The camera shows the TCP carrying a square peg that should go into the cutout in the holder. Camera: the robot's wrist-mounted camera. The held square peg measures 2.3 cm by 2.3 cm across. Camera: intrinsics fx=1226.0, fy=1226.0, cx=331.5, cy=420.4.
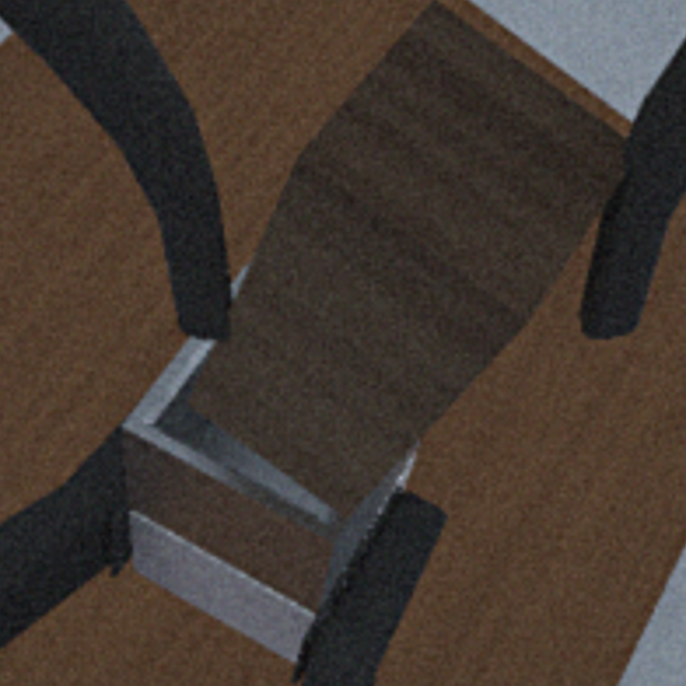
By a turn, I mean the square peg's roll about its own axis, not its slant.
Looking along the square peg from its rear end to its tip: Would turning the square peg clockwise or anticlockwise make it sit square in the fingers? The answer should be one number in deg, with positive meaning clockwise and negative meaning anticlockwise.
-32

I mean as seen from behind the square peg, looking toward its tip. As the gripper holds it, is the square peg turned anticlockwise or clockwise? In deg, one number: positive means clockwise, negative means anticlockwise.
32

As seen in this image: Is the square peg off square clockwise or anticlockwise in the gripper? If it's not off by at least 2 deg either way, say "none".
Clockwise
